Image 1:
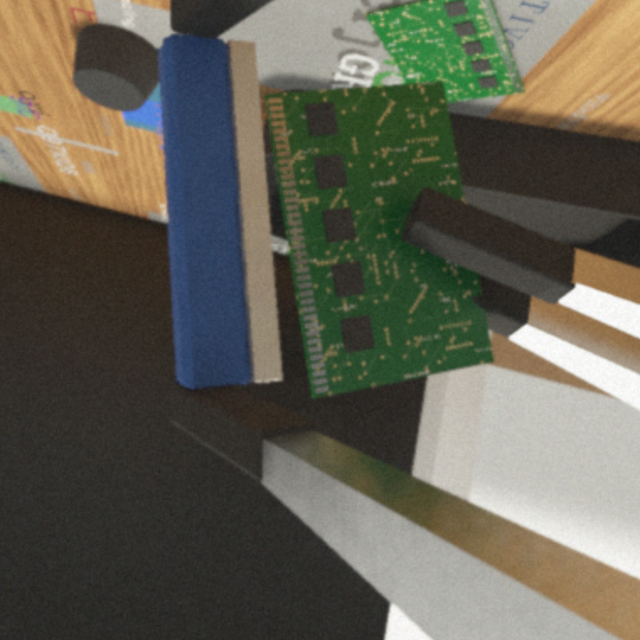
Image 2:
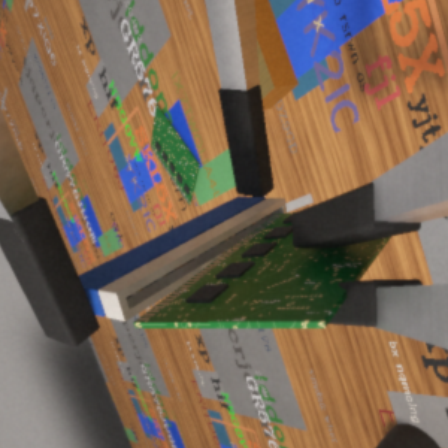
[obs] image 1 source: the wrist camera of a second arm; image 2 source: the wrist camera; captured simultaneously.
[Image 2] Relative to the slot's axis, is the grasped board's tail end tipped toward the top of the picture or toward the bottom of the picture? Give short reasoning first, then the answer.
Leading end at (217, 260)
50 mm back along its center line: (372, 249)
If it were straight, that would be at (369, 278)
The difference has a component of 28.8 px toward the top of the picture
At about 3.87 px/mm, that's 28.8 / 3.87 = 7.4 mm
Its tail end leans asin(7.4 / 50) = 9° that way, so its leading end points toward the bottom of the picture
=> up
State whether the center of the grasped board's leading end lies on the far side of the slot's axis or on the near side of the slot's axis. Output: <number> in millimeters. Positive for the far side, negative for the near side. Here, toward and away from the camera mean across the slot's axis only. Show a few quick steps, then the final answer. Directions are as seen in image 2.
Image 2: leading end at (217, 260), slot at (219, 249)
Image 1: leading end at (288, 243), slot at (260, 207)
Let g be the gap along the axis, d the offset away from image 2's camera, and s the offset downward in image 2
s ≈ 3.7 mm
In image 2 it looks -0.1 mm out along the axis: 0.78 g + 0.63 d - 0.01 s = -0.1
In image 1 it looks 7.1 mm out along the axis: 0.9 g - 0.26 d - 0.34 s = 7.1
Solving: g = 6.8 mm, d = -8.5 mm
=> -8.5
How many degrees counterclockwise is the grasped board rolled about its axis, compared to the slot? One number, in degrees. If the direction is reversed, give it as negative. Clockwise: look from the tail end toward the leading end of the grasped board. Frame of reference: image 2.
2
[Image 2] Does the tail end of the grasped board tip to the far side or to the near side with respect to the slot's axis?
far side
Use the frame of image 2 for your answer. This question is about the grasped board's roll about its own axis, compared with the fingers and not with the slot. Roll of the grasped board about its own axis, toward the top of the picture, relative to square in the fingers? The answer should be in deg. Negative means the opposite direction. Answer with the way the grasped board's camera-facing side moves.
-27
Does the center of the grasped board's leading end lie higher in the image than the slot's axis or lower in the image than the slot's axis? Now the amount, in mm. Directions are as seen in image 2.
lower, 3.7 mm
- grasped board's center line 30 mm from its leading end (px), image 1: (394, 229)
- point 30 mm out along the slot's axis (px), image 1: (362, 208)
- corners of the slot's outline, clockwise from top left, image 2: (125, 297), (282, 206), (283, 215), (129, 309)
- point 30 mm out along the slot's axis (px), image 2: (298, 257)
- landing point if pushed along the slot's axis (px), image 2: (200, 258)
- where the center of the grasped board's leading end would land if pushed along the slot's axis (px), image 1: (264, 243)
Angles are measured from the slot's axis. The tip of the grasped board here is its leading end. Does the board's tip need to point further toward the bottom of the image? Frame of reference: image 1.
No
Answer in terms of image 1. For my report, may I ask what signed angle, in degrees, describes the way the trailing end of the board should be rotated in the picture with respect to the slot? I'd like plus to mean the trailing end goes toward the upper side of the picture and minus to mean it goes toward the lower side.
-6°
